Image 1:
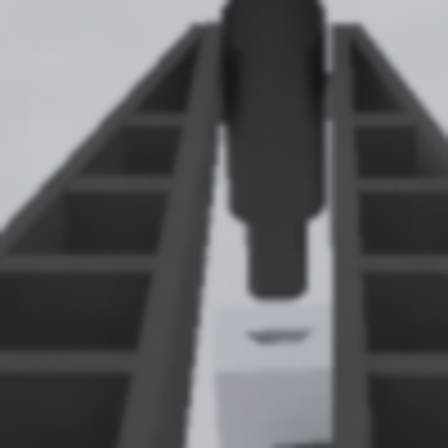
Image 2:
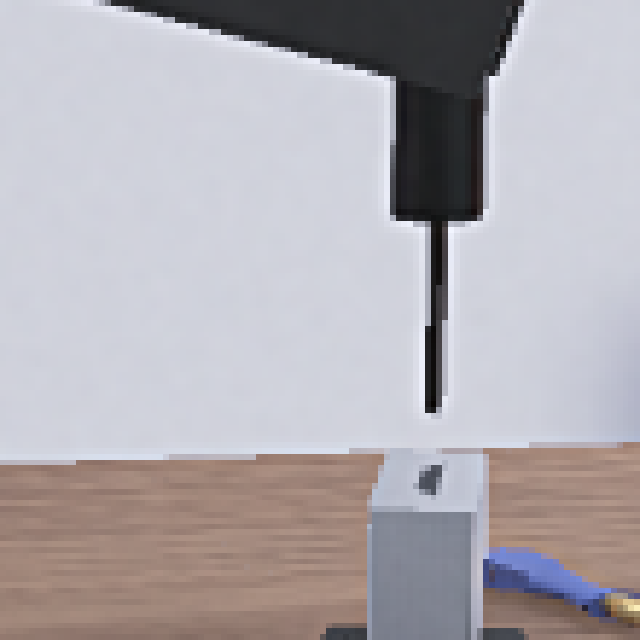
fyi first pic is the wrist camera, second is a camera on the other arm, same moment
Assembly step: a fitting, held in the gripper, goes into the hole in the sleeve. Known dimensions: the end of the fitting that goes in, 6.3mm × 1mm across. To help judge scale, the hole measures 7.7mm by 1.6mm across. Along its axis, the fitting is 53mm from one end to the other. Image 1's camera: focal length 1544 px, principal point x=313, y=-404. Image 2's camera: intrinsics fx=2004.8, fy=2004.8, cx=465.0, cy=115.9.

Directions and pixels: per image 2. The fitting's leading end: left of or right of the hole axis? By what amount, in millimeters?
0 mm
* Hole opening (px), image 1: x=279, y=336
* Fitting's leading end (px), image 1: x=278, y=297
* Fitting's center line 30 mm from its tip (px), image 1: x=274, y=73
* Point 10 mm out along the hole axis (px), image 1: x=278, y=268
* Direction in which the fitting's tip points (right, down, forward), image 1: [0.00, 0.89, 0.46]
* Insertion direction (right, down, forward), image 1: [0.00, 0.89, 0.46]
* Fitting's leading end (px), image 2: x=434, y=403
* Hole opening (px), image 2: x=429, y=479
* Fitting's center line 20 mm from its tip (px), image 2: x=439, y=126
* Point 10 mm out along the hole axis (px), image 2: x=432, y=343
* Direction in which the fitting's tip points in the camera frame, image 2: [-0.02, 0.99, 0.14]
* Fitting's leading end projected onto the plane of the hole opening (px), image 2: x=432, y=479
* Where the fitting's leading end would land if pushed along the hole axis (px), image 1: x=279, y=334
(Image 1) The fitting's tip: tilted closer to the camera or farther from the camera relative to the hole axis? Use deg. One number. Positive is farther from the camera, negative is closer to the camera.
0
